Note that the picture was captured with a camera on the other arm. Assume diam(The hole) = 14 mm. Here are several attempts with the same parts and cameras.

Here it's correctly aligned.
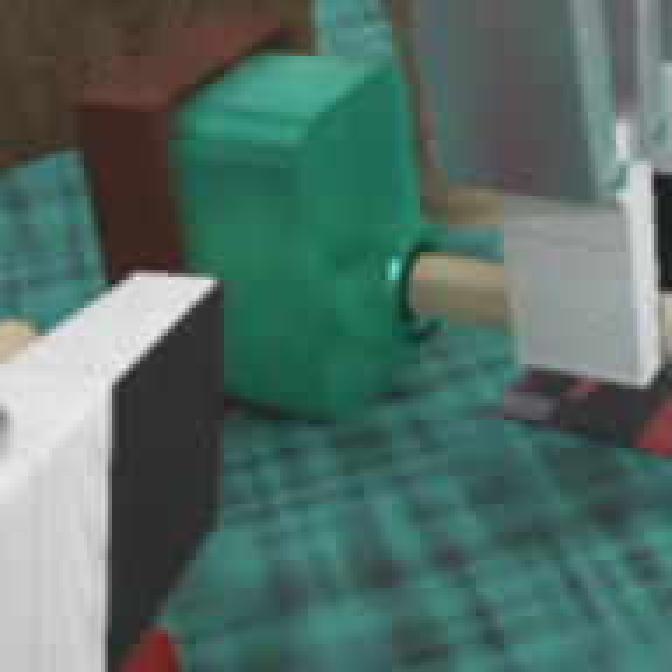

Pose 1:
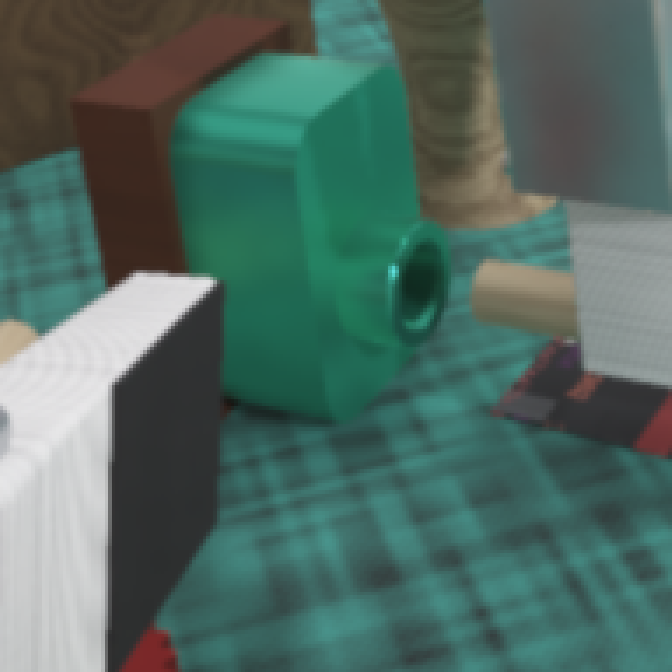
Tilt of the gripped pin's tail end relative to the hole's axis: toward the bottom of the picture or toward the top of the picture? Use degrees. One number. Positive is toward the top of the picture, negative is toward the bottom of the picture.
0

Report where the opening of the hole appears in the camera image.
(422, 284)

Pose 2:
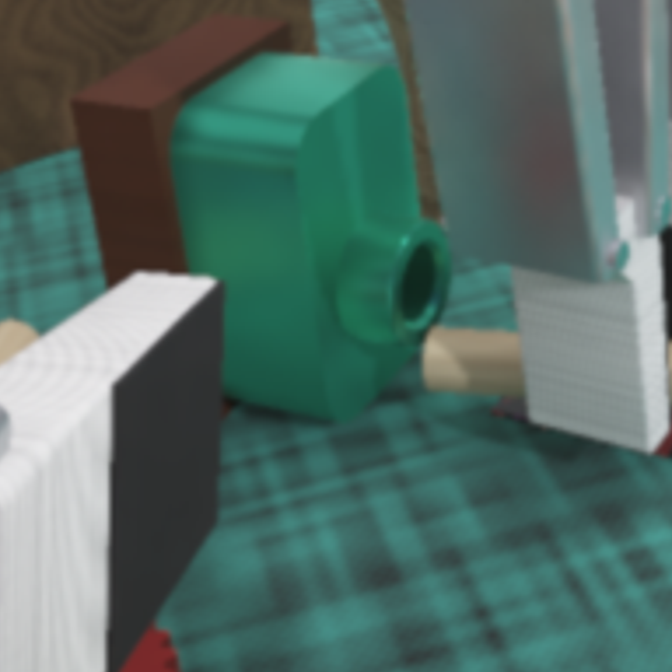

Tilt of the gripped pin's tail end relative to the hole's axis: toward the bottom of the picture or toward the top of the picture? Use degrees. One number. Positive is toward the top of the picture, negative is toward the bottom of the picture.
7

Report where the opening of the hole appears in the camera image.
(422, 284)

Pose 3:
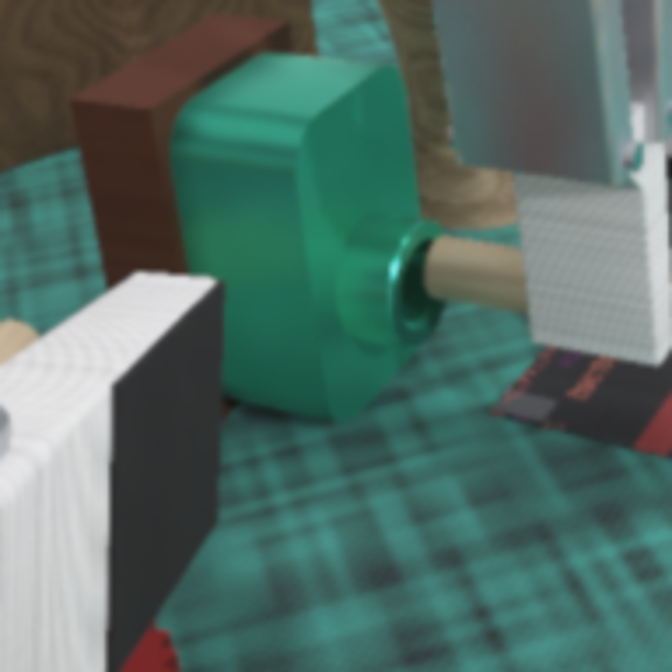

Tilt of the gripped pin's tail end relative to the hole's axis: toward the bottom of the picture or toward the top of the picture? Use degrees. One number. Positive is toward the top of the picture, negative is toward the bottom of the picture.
0

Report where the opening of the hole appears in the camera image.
(422, 284)

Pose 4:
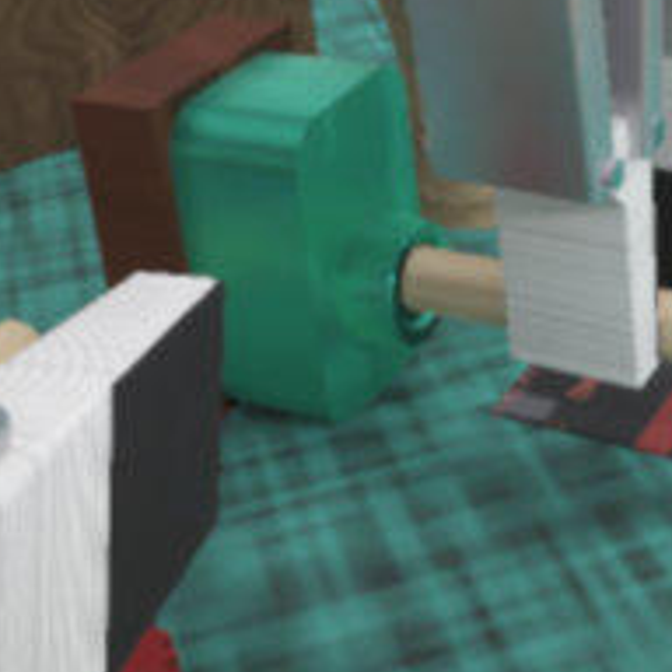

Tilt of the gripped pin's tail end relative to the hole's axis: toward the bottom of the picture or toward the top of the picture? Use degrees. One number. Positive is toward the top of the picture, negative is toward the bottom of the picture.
-1

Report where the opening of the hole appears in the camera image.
(422, 284)

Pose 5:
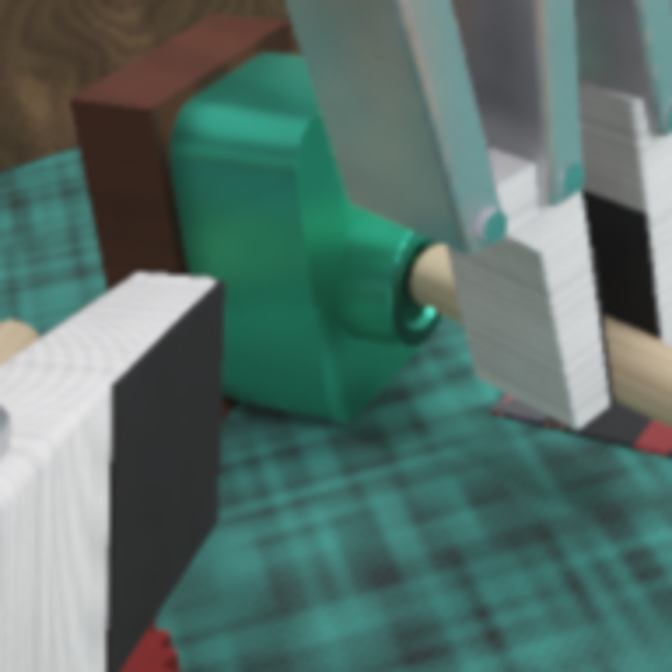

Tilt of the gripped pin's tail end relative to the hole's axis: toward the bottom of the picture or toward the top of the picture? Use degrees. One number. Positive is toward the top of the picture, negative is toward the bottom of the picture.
-11

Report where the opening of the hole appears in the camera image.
(422, 284)

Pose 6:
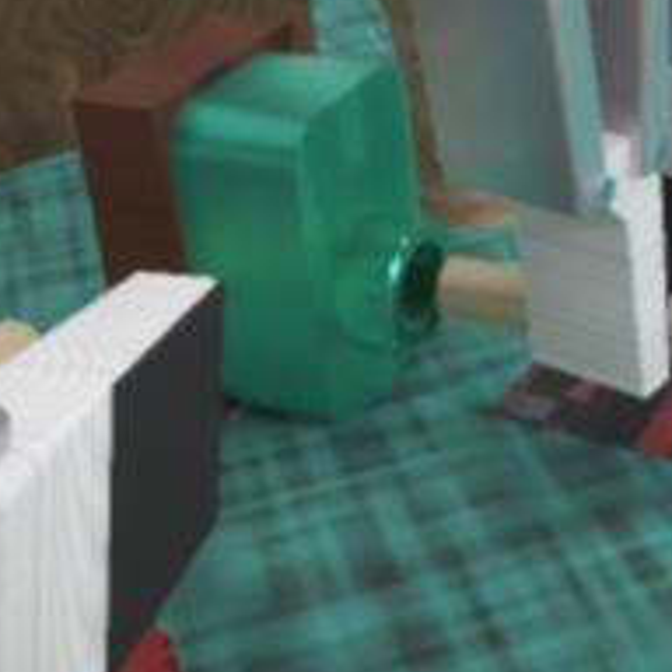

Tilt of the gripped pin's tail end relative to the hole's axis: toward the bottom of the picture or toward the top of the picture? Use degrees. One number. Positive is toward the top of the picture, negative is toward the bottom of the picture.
-1

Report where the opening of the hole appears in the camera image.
(422, 284)

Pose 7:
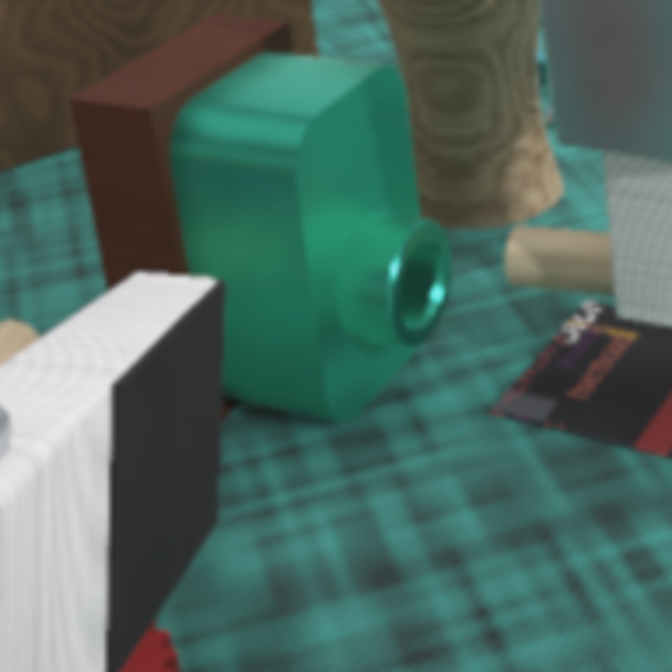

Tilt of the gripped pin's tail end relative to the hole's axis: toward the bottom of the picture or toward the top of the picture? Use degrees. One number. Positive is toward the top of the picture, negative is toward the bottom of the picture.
4

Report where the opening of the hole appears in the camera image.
(422, 284)
